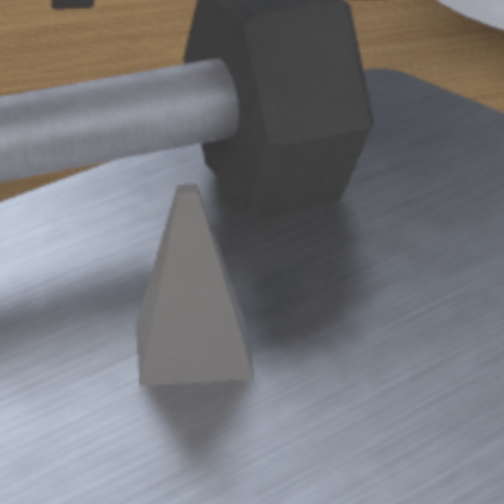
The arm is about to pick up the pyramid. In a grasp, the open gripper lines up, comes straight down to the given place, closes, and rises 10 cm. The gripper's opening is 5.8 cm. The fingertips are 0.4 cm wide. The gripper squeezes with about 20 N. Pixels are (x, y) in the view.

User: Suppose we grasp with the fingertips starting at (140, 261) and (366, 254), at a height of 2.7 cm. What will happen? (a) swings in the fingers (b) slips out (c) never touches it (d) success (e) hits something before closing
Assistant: d
